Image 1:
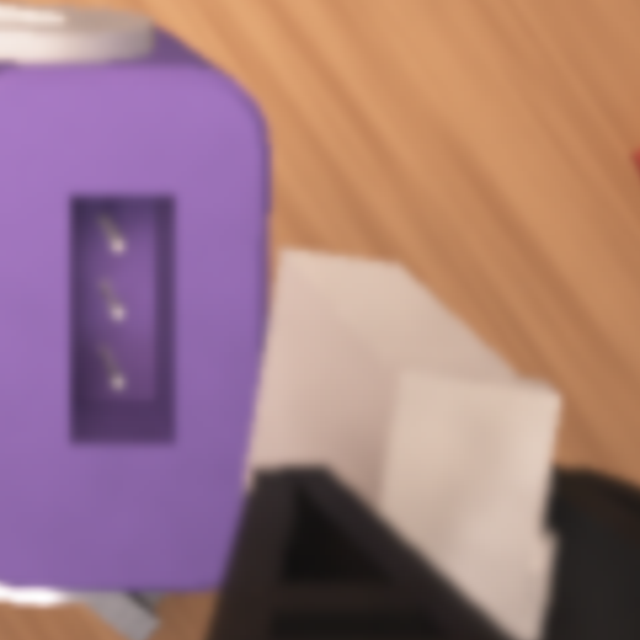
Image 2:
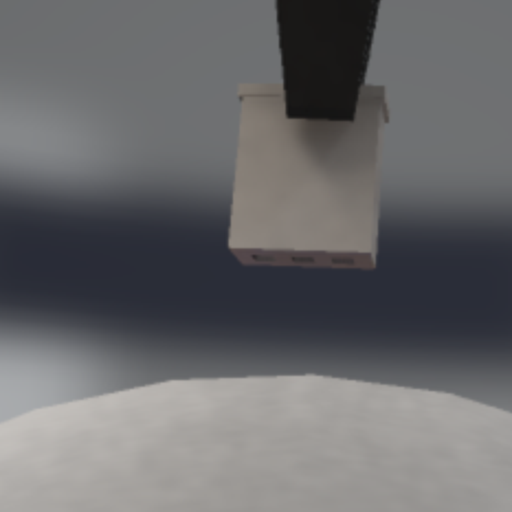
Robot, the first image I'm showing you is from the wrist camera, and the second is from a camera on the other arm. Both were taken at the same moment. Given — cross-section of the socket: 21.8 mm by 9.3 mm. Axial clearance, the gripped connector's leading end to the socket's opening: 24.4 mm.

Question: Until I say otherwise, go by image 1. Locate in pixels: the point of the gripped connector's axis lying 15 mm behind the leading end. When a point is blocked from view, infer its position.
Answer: [384, 491]
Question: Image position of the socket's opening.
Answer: [122, 319]
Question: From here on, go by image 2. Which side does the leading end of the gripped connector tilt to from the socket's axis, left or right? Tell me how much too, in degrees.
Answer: 1 deg left
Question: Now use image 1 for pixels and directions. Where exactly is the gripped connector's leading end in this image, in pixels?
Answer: [316, 398]
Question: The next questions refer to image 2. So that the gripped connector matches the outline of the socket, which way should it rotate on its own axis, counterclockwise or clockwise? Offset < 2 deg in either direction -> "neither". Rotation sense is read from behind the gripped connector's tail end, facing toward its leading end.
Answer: counterclockwise
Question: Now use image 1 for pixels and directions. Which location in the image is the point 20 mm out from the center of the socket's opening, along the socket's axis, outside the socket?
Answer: [168, 405]
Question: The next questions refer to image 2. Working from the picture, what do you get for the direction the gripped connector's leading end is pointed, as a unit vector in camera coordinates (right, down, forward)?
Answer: [-0.06, 0.98, -0.20]
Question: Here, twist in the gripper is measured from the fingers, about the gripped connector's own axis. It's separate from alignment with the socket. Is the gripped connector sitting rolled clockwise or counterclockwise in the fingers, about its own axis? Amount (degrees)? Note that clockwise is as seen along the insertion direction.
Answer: 8 deg clockwise
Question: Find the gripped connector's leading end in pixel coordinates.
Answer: [303, 259]
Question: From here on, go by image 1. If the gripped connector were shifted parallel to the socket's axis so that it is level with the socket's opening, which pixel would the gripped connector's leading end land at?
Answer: [235, 294]
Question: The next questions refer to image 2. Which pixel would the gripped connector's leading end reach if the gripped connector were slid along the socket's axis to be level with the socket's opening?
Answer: [294, 423]
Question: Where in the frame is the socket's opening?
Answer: [308, 418]
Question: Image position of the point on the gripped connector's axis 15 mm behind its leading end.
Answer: [310, 165]
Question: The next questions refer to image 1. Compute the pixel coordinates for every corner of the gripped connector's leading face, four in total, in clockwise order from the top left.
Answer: [280, 246], [397, 263], [352, 549], [235, 532]
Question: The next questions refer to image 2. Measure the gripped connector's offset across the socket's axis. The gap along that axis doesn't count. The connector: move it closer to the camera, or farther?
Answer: Closer
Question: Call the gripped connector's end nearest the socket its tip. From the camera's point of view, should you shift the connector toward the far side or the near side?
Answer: The near side
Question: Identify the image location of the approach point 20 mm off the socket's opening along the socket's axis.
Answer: [316, 273]
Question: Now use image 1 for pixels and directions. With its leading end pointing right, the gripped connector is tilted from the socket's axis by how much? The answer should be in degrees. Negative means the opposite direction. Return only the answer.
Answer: 0
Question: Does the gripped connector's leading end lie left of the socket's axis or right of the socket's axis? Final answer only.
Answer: right
